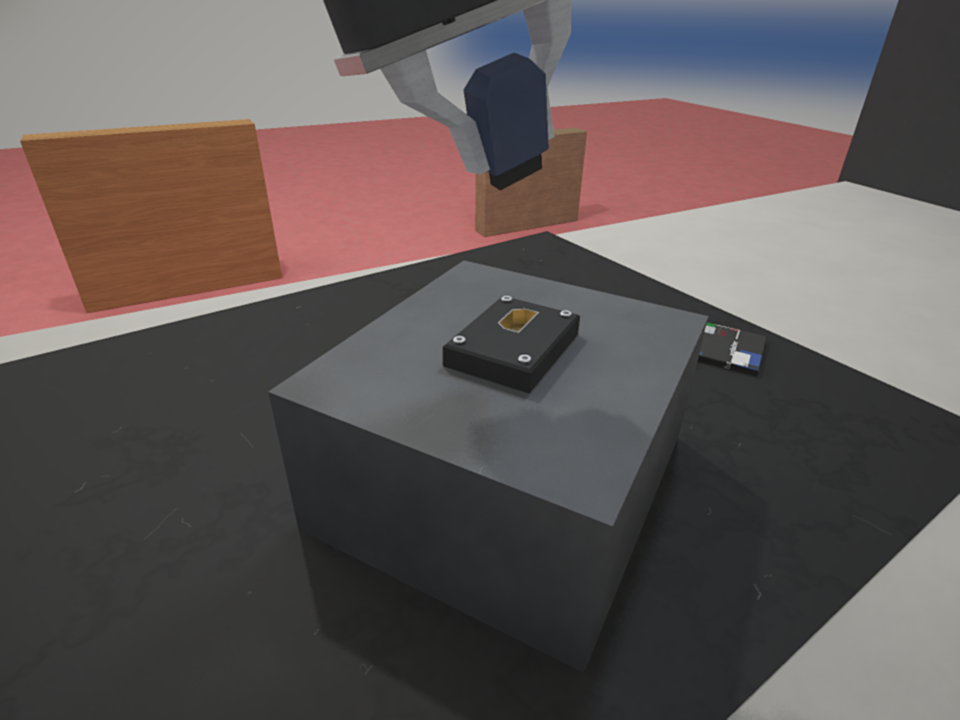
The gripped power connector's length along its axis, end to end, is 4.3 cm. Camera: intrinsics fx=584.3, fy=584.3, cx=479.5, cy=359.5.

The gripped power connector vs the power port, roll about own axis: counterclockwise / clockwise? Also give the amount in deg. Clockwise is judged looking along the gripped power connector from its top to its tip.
27° clockwise
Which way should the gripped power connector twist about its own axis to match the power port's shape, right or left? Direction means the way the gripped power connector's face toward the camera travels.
Right
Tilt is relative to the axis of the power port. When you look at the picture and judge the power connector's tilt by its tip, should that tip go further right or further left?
The tip should go further left.
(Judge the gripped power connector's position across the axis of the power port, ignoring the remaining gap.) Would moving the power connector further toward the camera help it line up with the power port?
No
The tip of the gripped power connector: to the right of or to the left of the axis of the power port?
Left
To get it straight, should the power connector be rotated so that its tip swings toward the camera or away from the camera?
Toward the camera
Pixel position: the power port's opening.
(517, 319)
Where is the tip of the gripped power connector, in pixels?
(513, 174)
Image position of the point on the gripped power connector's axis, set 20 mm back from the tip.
(508, 127)
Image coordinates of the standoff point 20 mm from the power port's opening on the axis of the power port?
(519, 280)
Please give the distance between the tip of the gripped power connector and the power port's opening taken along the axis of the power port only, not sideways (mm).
68.9
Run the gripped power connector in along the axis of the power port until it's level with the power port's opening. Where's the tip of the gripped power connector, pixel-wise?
(506, 324)
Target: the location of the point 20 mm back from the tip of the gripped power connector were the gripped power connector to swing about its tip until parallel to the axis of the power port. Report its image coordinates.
(515, 122)
